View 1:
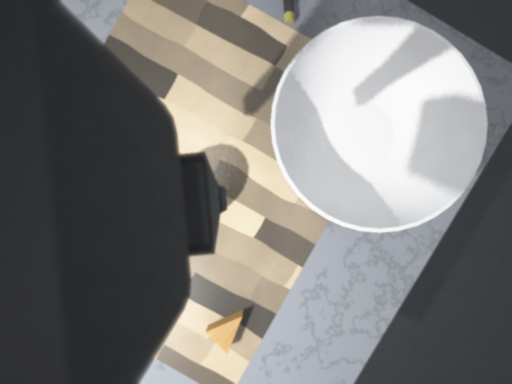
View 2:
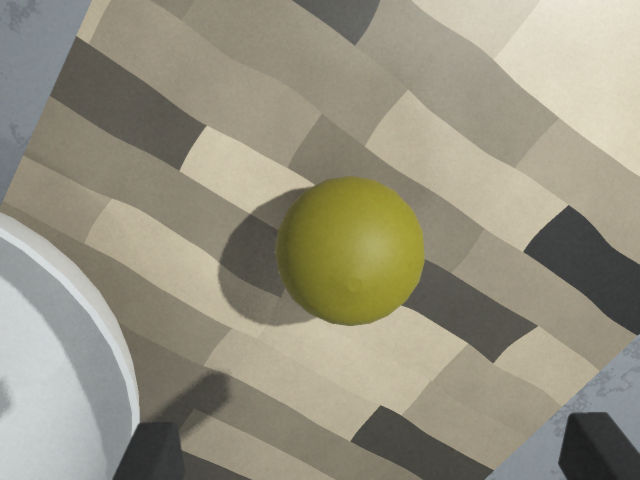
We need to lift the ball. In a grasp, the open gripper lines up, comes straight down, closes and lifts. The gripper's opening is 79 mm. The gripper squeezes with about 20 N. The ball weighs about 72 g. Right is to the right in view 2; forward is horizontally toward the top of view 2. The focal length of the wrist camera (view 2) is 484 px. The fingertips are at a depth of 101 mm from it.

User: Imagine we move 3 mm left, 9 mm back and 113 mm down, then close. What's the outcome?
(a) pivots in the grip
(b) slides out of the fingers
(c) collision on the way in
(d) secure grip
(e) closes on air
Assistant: d

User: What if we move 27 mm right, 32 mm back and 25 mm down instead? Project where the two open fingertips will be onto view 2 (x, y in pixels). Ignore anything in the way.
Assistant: [311, 465] and [593, 458]

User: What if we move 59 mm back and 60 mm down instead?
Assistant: [240, 445] and [454, 440]

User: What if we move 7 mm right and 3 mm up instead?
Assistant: [211, 459] and [601, 450]

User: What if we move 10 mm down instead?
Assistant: [193, 414] and [541, 406]

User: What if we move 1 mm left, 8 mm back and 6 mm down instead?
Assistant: [189, 454] and [538, 446]
